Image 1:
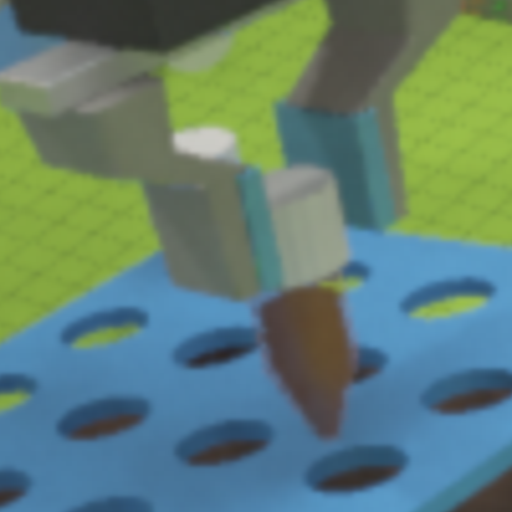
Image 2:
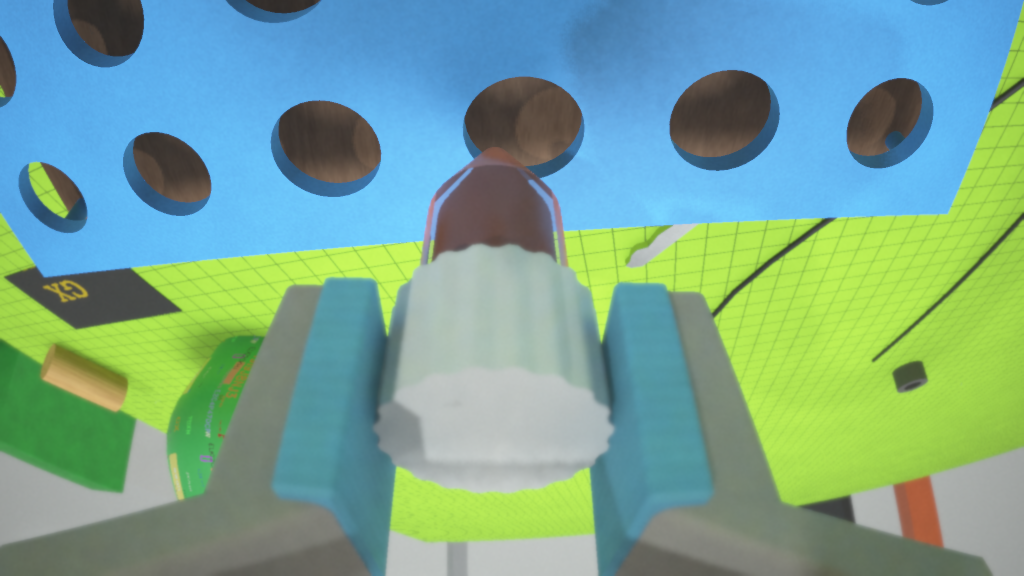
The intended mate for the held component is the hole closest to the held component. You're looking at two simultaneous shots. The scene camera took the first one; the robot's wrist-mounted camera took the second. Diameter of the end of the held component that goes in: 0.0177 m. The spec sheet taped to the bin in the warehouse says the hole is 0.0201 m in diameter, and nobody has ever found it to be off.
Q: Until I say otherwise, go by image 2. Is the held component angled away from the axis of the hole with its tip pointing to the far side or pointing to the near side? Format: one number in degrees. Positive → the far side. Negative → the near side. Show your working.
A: Tip at (495, 159)
30 mm back along its center line: (494, 297)
If it were straight, that would be at (491, 305)
The difference has a component of 7.1 px to the near side
At about 5.98 px/mm, that's 7.1 / 5.98 = 1.2 mm
Its tail end leans asin(1.2 / 30) = 2° that way, so its tip points to the far side
Answer: 2
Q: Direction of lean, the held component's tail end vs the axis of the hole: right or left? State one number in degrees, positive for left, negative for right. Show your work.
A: Tip at (495, 159)
30 mm back along its center line: (494, 297)
If it were straight, that would be at (491, 305)
The difference has a component of 3.3 px right
At about 8.8 px/mm, that's 3.3 / 8.8 = 0.4 mm
Its tail end leans asin(0.4 / 30) = 1° that way, so its tip points left
Answer: -1
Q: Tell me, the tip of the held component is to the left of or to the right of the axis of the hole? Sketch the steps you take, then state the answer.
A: Tip at (495, 159), hole at (523, 131)
Gap along the axis ≈ 8.7 mm
Pushed straight in, it lands at (496, 130)
Its miss has a component of 27.8 px left
Scale that way ≈ 6.08 px/mm
Offset = 27.8 / 6.08 = 4.6 mm
Answer: left
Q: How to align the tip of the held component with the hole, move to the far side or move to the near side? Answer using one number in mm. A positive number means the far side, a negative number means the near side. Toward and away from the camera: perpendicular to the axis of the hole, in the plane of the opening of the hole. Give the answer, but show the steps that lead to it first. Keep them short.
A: Image 2: tip at (495, 159), hole at (523, 131)
Image 1: tip at (329, 437), hole at (355, 468)
Let g be the gap along the axis, d the offset away from image 2's camera, and s the offset to the right in image 2
s ≈ -4.6 mm
In image 2 it looks 4.1 mm out along the axis: 0.51 g + 0.86 d + 0.04 s = 4.1
In image 1 it looks 6.7 mm out along the axis: 0.91 g - 0.33 d + 0.27 s = 6.7
Solving: g = 8.7 mm, d = -0.2 mm
Answer: 0.2
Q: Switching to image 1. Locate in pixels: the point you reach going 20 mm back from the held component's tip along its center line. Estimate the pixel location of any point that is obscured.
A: (306, 338)
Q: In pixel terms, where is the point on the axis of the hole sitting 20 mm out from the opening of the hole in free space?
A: (335, 372)
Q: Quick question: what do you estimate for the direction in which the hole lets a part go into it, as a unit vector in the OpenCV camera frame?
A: [0.22, 0.84, 0.49]
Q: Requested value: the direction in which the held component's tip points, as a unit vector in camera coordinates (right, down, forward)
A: [0.24, 0.86, 0.45]
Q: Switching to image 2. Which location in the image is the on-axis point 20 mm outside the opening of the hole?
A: (526, 205)
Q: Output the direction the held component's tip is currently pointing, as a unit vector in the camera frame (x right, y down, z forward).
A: [-0.02, -0.68, 0.73]
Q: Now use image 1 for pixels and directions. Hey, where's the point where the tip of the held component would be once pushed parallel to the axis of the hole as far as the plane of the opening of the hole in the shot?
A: (338, 479)
